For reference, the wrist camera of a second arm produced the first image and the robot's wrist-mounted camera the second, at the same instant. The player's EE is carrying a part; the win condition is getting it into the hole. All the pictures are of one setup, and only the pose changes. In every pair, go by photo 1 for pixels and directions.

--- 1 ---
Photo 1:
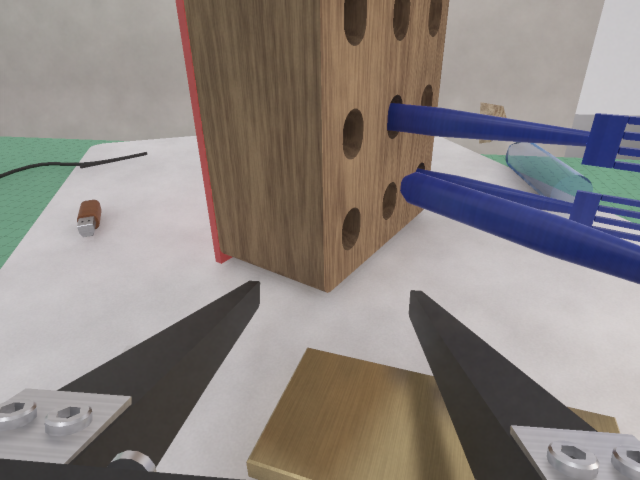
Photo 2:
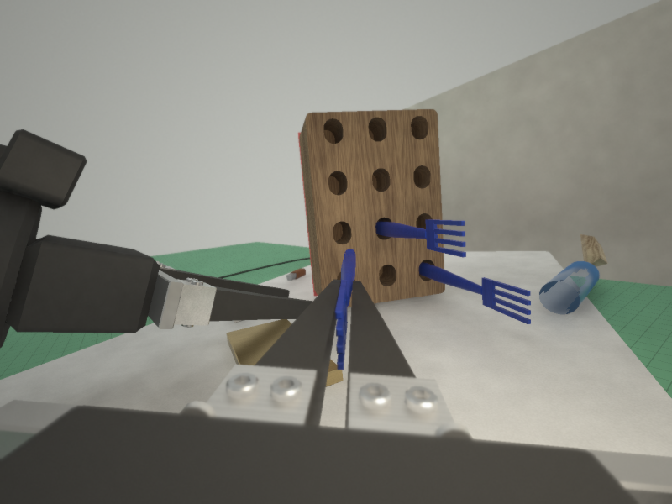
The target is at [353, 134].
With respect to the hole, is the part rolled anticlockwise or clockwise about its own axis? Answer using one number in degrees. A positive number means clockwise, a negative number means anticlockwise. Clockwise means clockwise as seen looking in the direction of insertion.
3
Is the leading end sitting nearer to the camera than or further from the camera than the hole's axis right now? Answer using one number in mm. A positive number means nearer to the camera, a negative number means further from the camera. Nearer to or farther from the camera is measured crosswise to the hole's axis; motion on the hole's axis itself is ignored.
-5.2
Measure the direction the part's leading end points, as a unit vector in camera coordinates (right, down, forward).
[-0.65, -0.36, 0.67]

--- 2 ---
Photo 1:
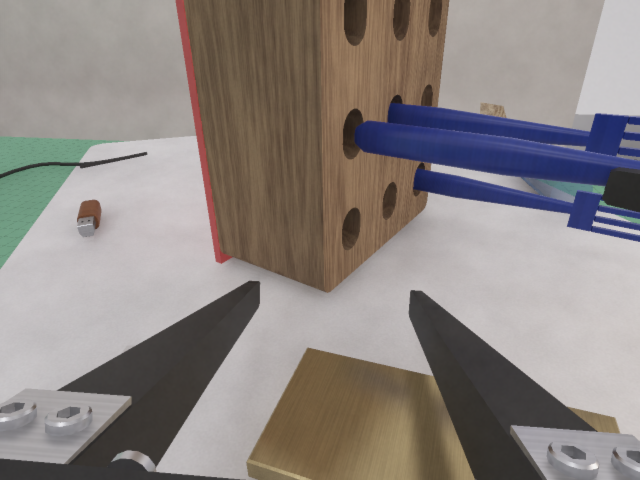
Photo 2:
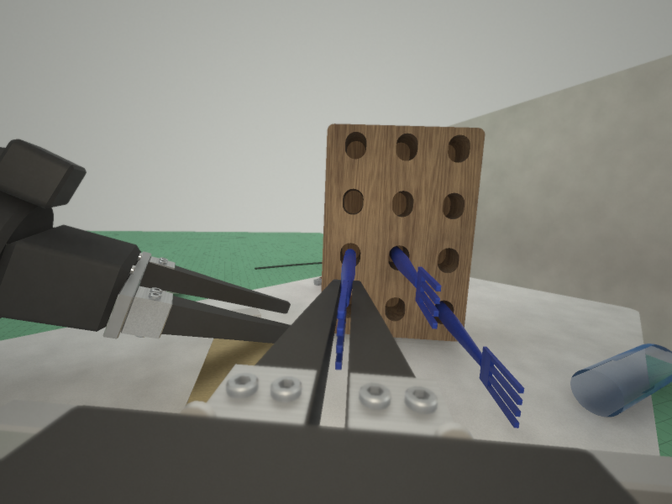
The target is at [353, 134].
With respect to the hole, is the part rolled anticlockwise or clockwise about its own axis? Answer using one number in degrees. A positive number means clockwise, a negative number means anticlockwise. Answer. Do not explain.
0
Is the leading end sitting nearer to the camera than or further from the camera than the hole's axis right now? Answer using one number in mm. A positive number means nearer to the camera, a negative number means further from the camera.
0.0
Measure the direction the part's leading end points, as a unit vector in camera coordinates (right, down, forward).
[-0.82, -0.25, 0.51]

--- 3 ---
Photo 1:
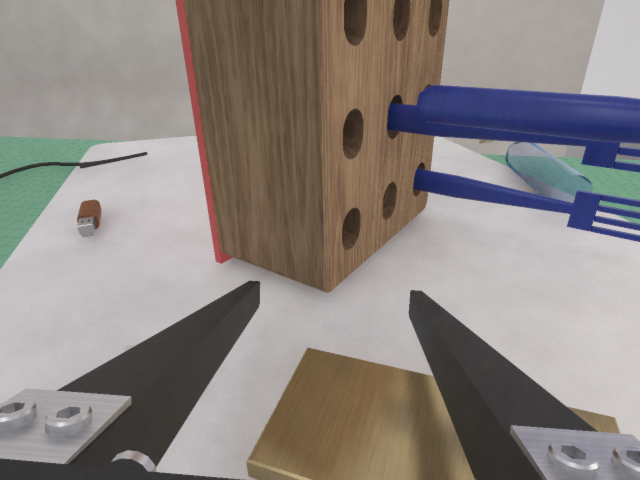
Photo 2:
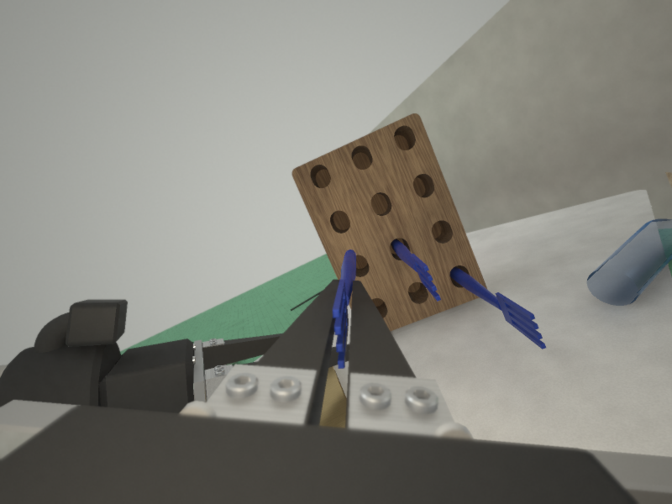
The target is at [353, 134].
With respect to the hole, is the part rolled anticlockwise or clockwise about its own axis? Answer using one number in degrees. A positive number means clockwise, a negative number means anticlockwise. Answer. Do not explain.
18
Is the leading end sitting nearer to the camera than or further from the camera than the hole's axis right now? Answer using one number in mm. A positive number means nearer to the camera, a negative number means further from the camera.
4.4
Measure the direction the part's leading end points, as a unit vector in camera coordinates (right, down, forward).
[-0.82, -0.25, 0.51]

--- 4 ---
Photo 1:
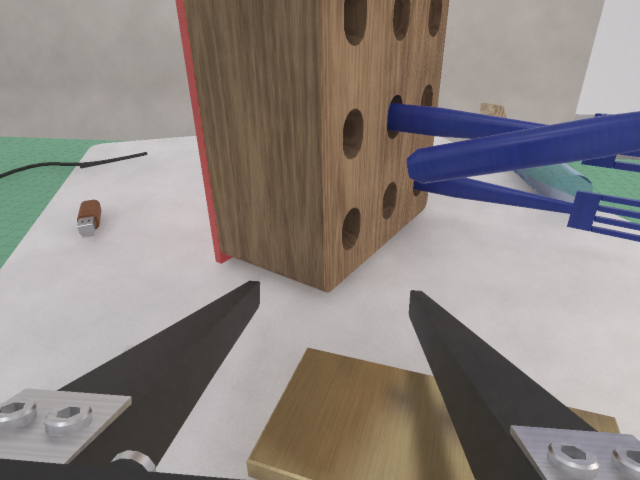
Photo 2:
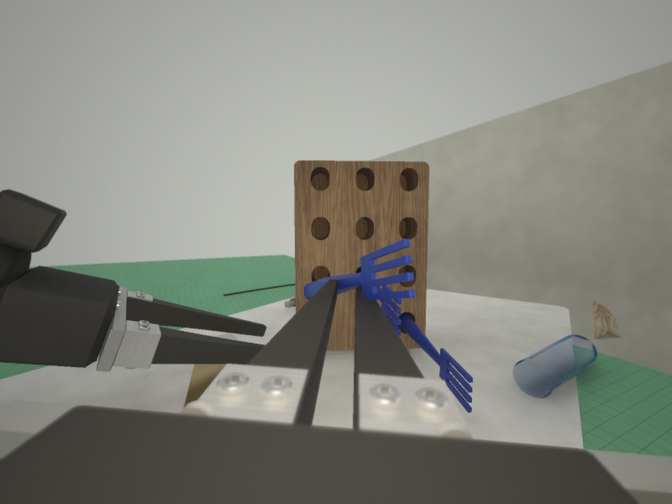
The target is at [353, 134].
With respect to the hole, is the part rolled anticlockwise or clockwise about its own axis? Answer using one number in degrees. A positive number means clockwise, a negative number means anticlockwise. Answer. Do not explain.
0
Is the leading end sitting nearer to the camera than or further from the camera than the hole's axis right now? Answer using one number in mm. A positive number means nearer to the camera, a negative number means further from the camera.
7.5
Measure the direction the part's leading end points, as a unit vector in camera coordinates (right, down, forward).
[-0.90, 0.09, 0.42]

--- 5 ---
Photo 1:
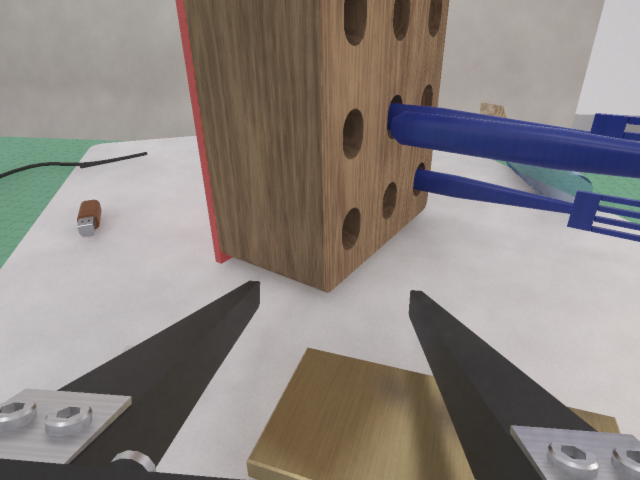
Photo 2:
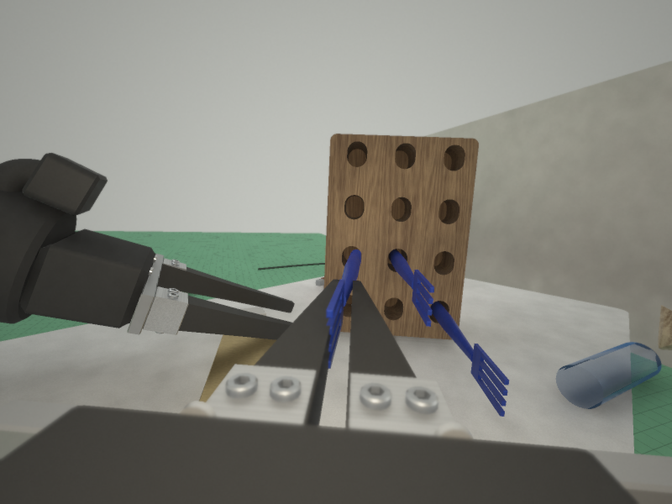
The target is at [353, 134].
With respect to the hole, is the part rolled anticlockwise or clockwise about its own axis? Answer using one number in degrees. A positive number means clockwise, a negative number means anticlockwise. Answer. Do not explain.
0
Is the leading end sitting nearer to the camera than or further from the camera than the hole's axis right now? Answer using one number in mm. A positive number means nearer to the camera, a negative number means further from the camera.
-2.6
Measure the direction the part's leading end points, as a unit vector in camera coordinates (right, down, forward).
[-0.79, -0.27, 0.55]
